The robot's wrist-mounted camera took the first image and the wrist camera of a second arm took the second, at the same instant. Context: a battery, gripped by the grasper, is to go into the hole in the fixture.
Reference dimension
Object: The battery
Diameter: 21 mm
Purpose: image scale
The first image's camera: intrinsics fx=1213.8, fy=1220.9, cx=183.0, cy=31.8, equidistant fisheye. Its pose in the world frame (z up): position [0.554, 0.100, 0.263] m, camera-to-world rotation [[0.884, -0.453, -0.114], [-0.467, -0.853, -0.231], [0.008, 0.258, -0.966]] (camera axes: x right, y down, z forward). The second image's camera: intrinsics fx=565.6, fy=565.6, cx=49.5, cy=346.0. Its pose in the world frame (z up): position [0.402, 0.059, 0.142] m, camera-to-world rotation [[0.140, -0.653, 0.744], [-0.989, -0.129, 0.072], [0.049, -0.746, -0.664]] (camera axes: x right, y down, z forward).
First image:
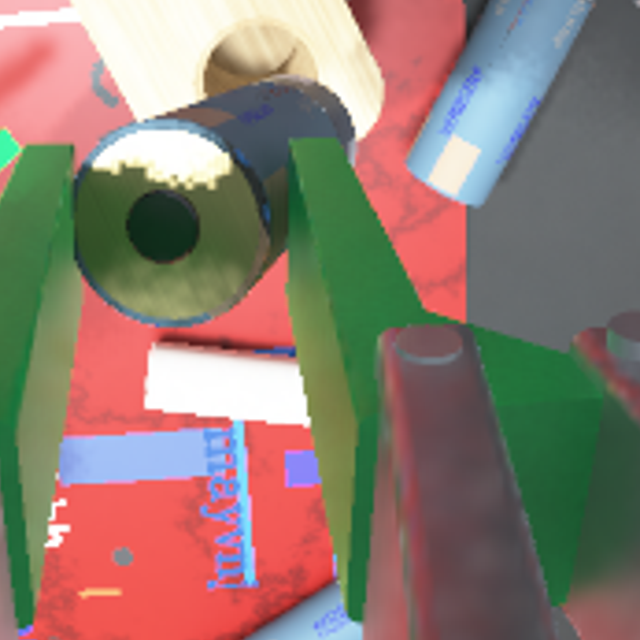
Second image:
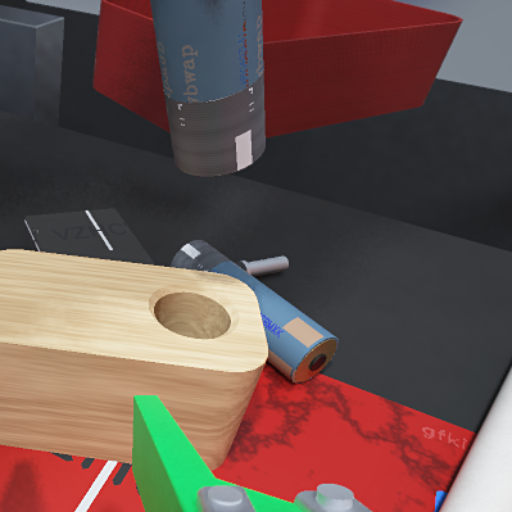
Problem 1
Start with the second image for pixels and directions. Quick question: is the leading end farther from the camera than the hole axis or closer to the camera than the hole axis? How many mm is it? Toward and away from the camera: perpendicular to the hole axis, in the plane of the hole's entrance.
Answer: Farther, 2 mm

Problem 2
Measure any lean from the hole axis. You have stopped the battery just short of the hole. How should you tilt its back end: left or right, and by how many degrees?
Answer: Right, 17°

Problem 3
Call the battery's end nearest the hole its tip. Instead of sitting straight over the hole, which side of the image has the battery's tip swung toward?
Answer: Right

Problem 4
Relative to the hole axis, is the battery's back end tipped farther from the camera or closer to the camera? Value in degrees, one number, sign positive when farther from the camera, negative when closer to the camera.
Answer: -11

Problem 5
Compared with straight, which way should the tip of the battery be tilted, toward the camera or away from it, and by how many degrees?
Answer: Toward the camera, 11°
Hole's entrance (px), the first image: x=261, y=83
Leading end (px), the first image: x=289, y=142
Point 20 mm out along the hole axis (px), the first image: x=269, y=117
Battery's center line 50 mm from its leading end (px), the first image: x=213, y=193
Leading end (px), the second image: x=218, y=152
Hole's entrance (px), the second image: x=193, y=309
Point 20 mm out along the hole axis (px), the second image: x=209, y=250
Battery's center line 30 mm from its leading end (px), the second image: x=207, y=20
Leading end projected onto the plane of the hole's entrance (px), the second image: x=181, y=301
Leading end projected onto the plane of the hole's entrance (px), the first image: x=267, y=60
